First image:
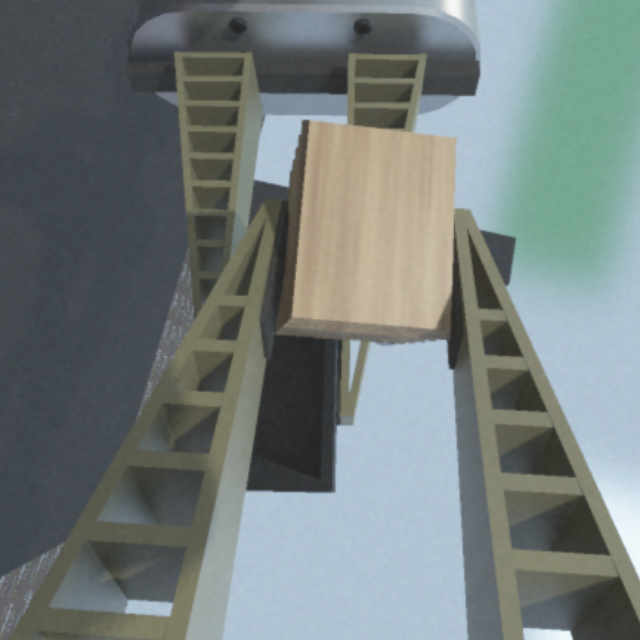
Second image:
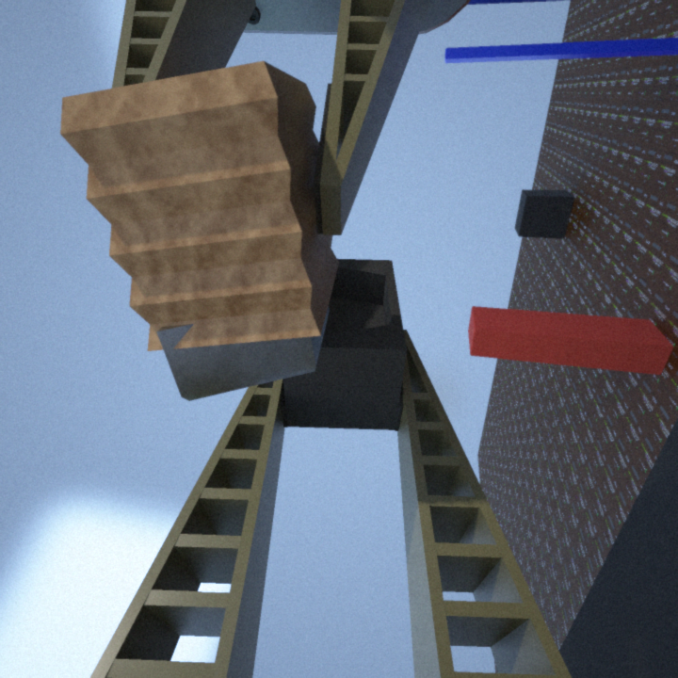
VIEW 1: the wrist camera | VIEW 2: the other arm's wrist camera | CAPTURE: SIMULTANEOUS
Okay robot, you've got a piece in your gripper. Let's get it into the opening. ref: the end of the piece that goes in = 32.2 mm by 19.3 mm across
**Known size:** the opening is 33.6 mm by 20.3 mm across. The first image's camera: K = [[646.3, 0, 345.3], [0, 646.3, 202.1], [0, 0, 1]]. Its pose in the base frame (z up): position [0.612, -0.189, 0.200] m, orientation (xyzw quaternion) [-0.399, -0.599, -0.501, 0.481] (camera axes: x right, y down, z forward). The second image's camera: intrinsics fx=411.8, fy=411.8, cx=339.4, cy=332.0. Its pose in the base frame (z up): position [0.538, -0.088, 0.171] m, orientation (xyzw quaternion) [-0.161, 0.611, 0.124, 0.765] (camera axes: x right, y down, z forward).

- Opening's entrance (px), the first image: (271, 385)
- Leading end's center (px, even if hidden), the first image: (340, 262)
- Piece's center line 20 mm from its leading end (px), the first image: (356, 246)
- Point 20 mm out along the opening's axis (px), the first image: (258, 368)
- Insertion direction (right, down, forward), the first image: [0.01, 0.41, 0.91]
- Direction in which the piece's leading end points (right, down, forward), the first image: [-0.15, 0.23, 0.96]
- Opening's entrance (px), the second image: (345, 296)
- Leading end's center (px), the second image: (271, 345)
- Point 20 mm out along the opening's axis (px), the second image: (347, 212)
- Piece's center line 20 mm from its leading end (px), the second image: (244, 235)
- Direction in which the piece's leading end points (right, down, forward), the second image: [0.14, 0.89, 0.44]
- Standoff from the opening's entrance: 4 mm
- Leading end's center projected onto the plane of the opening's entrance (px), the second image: (273, 363)
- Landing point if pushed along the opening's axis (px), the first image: (340, 268)
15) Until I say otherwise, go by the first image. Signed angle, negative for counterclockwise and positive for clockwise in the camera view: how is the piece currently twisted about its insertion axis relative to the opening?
2.3°
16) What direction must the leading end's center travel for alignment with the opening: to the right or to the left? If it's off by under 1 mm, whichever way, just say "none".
Left
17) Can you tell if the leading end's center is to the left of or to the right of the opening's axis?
Right
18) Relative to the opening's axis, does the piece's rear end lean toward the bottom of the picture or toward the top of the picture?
Down
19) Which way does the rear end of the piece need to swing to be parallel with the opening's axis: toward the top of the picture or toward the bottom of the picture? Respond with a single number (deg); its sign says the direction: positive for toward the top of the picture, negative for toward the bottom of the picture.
+10.2
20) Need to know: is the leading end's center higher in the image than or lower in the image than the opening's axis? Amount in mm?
24 mm higher
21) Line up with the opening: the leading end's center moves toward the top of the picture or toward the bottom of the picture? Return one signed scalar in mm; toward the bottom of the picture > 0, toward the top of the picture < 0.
+24
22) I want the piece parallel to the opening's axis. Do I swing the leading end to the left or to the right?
Right
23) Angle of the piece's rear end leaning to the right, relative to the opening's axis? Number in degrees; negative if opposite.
+9.0
